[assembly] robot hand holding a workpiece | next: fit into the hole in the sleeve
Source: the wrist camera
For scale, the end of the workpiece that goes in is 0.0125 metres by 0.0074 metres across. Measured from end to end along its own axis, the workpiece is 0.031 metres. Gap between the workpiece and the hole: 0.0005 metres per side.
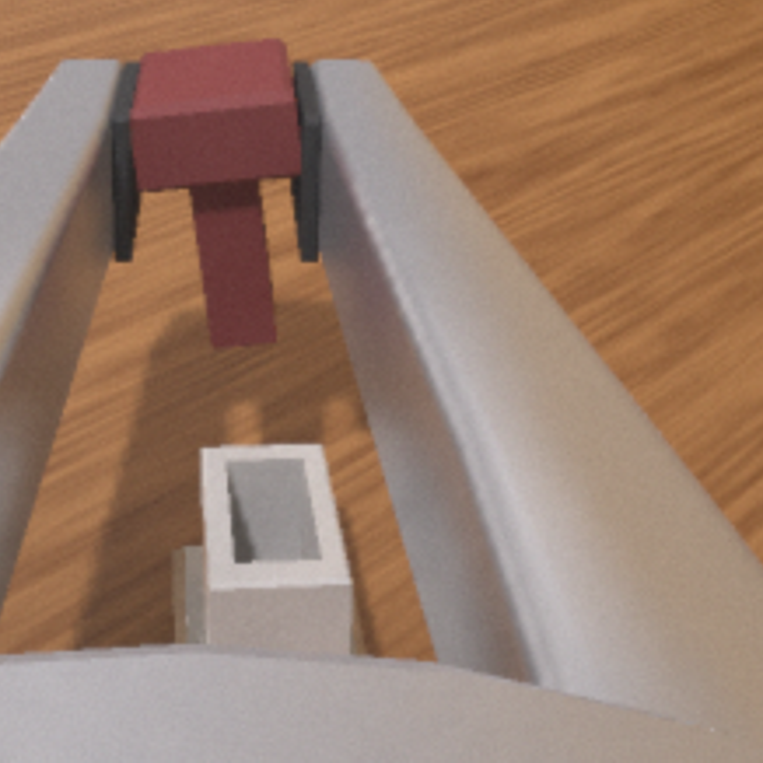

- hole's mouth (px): (270, 507)
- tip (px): (243, 314)
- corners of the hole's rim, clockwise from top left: (225, 460), (303, 457), (322, 559), (234, 563)
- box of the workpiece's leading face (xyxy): [211, 280, 277, 351]
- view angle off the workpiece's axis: 55 deg
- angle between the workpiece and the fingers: 90 deg
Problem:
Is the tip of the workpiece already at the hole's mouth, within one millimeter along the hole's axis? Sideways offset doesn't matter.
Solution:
no
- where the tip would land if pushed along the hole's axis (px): (243, 382)
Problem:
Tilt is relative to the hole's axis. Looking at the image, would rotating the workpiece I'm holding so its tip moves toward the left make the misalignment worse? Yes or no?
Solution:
No
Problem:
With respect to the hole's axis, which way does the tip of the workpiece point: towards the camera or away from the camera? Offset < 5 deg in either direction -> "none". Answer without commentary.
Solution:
none
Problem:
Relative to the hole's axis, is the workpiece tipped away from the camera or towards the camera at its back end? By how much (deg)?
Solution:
1 deg towards
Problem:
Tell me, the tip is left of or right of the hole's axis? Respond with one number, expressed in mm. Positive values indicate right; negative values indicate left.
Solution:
-3.2
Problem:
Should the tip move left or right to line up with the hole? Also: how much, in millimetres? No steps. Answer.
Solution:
3.2 mm right
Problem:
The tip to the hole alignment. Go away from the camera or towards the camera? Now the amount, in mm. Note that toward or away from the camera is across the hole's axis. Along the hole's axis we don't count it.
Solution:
19.4 mm towards
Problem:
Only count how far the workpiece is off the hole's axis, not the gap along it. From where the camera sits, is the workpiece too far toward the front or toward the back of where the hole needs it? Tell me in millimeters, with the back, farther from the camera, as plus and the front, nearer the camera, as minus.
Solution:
+19.4 mm
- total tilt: 7 deg
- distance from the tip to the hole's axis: 19.7 mm
